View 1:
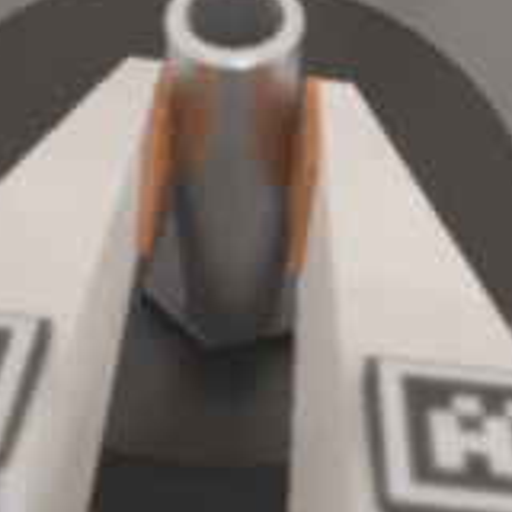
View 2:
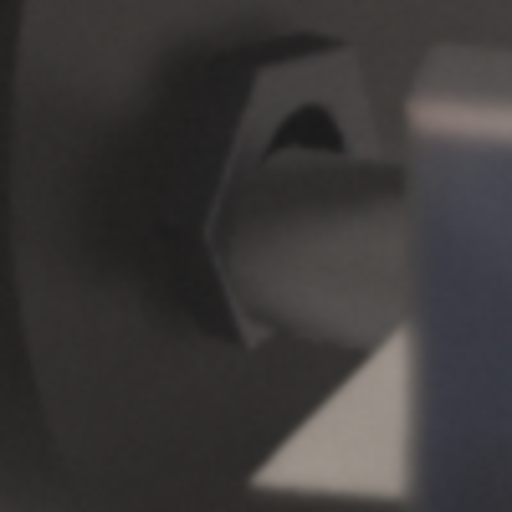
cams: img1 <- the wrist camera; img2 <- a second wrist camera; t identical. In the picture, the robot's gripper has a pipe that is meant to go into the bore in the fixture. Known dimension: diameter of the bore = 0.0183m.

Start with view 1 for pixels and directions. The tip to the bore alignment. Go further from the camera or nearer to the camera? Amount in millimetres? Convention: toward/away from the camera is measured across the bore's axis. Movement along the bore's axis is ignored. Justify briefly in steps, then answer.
View 1: tip at (232, 298), bore at (232, 268)
View 2: tip at (284, 238), bore at (303, 194)
Let g be the gap along the axis, d the offset away from view 1's camera, and s the offset to the right in view 1
s ≈ 0.7 mm
In view 1 it looks -5.0 mm out along the axis: 0.59 g + 0.81 d = -5.0
In view 2 it looks -0.7 mm out along the axis: 0.87 g + 0.44 d + 0.23 s = -0.7
Solving: g = 3.4 mm, d = -8.6 mm
Answer: further, 8.6 mm
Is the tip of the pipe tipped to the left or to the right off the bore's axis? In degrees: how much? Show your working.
Tip at (232, 298)
50 mm back along its center line: (234, 94)
If it were straight, that would be at (260, 95)
The difference has a component of 26.4 px to the left
At about 7.19 px/mm, that's 26.4 / 7.19 = 3.7 mm
Its back end leans asin(3.7 / 50) = 4° that way, so its tip points to the right
Answer: right, 4°
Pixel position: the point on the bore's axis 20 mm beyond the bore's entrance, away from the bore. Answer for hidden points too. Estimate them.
(241, 198)
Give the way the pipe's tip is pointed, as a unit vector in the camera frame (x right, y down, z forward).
[-0.01, 0.64, 0.77]
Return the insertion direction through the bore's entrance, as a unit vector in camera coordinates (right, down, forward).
[-0.09, 0.64, 0.77]
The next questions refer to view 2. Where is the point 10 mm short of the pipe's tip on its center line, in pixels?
(373, 256)
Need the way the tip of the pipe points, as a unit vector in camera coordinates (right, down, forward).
[-0.92, -0.19, 0.33]
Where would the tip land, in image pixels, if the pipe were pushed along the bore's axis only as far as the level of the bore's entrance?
(255, 230)
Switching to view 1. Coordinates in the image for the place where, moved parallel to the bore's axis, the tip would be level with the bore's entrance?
(230, 308)
